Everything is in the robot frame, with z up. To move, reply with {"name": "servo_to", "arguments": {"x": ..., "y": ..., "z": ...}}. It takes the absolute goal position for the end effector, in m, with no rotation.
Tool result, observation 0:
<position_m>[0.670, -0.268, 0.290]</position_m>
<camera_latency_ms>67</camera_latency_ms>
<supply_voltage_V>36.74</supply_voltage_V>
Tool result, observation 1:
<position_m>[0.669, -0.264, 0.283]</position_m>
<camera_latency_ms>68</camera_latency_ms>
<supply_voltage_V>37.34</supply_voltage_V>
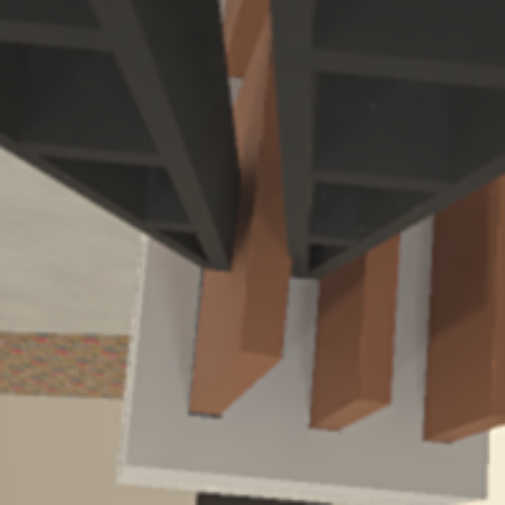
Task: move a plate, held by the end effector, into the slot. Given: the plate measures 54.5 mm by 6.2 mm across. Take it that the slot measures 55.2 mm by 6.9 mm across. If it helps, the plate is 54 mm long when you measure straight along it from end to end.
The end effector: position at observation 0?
[0.670, -0.268, 0.290]
